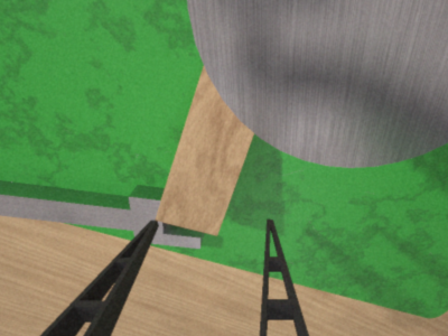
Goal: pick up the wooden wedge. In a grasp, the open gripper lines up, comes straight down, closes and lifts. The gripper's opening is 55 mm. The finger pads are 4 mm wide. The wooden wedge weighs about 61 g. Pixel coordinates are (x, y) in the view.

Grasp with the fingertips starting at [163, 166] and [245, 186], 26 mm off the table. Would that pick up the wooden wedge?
Yes
